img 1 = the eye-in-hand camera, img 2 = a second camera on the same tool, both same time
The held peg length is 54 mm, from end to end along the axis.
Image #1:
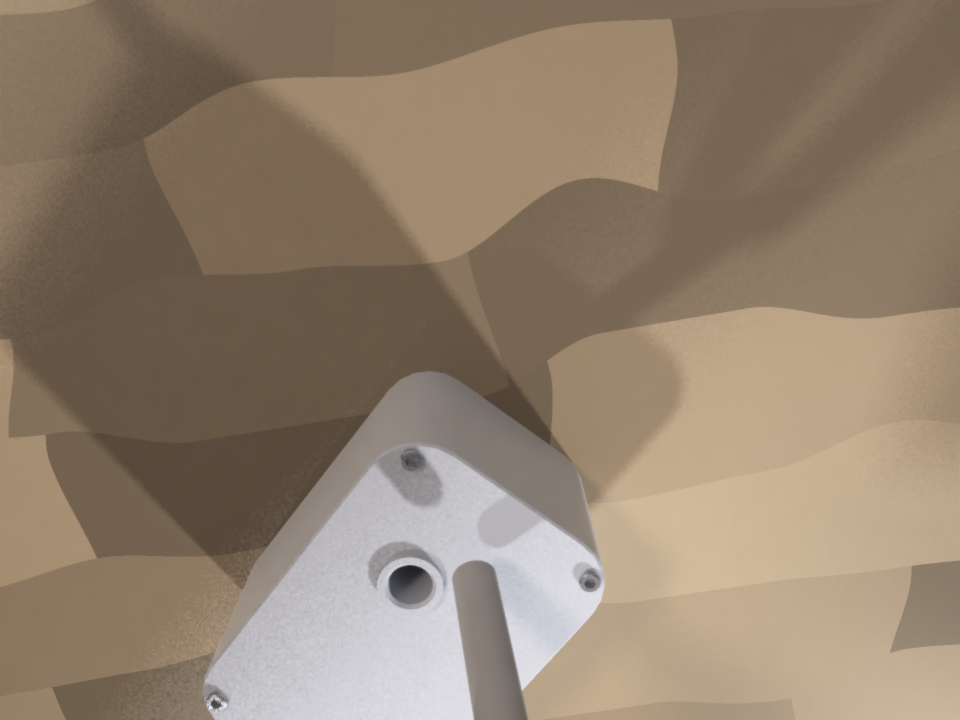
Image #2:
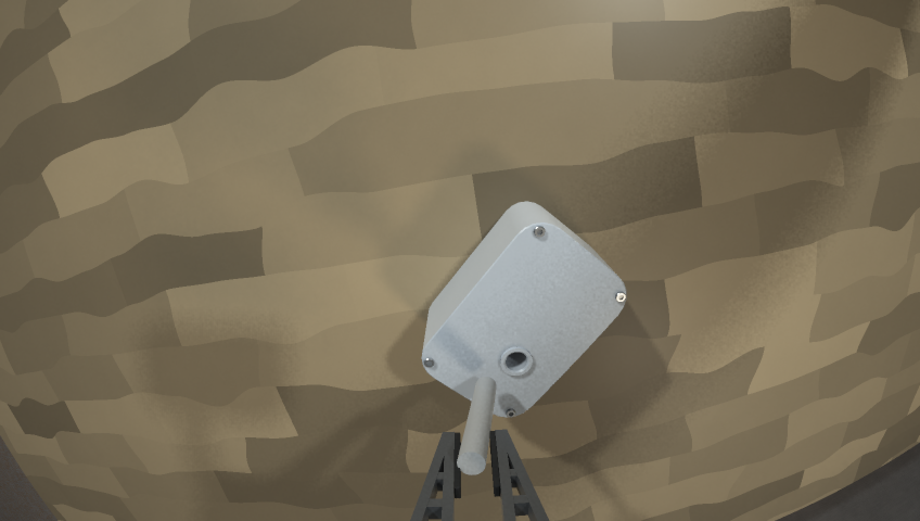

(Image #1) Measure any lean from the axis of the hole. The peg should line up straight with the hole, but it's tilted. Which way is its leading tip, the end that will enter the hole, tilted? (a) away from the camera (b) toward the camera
b
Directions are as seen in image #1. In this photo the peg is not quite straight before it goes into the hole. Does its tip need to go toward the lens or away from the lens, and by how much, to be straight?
Away from the lens, 9°
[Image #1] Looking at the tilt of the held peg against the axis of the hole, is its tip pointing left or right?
Left
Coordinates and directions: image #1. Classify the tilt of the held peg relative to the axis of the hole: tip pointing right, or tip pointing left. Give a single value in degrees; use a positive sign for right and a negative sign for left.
-8
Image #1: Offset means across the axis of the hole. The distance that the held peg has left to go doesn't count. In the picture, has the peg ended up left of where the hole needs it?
No
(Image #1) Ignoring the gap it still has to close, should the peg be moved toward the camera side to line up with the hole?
No
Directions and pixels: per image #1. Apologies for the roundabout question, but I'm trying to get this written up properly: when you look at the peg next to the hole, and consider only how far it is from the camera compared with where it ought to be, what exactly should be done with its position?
Move it farther from the camera
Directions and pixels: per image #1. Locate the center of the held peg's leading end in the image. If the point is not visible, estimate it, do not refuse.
(474, 577)
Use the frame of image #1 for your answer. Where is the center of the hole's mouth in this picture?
(410, 586)
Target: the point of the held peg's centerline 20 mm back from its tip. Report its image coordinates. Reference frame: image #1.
(489, 659)
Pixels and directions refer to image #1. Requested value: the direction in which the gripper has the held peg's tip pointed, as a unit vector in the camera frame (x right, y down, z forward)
[-0.13, -0.46, 0.88]
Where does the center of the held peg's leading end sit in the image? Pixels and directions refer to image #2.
(486, 386)
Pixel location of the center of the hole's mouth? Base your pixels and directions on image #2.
(516, 362)
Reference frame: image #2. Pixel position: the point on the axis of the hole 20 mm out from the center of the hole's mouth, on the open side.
(522, 390)
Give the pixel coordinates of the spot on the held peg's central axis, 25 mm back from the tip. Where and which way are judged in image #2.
(480, 416)
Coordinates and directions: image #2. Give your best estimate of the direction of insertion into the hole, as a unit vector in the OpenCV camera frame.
[0.00, -0.31, 0.95]
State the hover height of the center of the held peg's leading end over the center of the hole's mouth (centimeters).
0.71 cm
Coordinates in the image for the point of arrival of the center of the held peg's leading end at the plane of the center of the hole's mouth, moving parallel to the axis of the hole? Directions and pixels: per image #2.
(485, 376)
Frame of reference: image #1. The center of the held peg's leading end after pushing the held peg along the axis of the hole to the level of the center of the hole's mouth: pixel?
(474, 557)
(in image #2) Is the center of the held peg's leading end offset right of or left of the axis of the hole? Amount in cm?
Left, 1.32 cm
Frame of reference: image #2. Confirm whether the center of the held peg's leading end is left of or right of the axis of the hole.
Left
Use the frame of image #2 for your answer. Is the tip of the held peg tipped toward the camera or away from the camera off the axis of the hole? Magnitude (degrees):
Away, 10°
